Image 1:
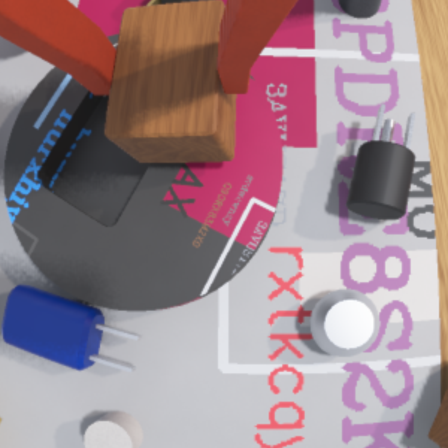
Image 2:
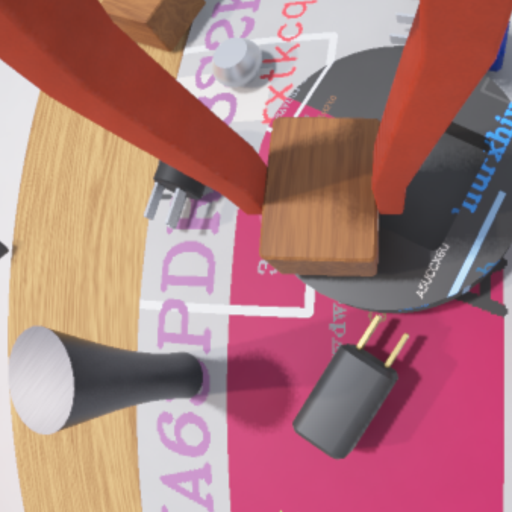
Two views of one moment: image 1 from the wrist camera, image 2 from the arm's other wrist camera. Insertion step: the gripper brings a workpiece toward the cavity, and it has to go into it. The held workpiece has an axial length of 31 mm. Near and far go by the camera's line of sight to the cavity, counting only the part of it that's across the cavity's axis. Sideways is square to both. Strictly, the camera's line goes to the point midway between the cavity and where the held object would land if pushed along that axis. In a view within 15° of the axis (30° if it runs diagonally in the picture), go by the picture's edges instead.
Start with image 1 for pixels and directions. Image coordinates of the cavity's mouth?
[104, 148]

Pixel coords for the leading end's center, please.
[188, 101]

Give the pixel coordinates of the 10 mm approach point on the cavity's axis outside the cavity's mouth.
[96, 139]

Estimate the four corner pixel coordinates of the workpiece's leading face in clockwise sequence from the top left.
[152, 49], [236, 44], [232, 159], [140, 161]

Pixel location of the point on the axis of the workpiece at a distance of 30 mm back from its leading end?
[164, 65]

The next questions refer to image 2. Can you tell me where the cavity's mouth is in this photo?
[421, 173]

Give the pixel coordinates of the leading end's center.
[330, 211]

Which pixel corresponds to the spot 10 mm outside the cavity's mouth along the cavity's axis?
[419, 164]

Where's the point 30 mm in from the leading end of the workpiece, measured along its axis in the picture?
[320, 185]

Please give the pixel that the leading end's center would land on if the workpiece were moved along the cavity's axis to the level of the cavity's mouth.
[334, 216]

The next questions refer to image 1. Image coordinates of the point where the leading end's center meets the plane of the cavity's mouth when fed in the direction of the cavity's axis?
[191, 108]

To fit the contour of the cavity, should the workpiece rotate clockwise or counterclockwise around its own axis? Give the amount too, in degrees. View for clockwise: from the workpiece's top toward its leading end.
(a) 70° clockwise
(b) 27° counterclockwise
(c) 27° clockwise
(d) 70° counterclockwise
c

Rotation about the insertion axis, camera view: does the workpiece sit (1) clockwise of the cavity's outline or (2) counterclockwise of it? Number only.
2

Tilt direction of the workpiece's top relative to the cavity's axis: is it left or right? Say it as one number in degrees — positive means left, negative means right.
8

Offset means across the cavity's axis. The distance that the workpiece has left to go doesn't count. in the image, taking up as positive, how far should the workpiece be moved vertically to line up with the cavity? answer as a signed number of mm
-17.5 mm
